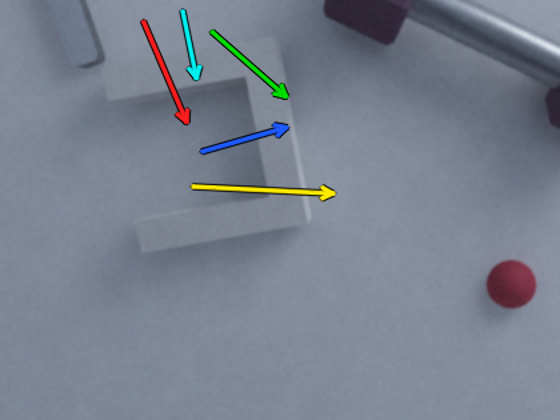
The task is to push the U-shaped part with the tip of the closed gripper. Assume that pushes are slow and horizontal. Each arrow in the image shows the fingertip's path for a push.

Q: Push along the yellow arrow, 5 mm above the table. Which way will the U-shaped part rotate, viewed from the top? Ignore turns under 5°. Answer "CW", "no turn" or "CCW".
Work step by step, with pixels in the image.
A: The push goes from (193, 186) to (332, 193).
In the image, it goes mostly right.
The center of mass is at (229, 143).
The push's line passes below the center of mass.
Pushing right, below the center of mass, turns it counterclockwise.
Answer: CCW
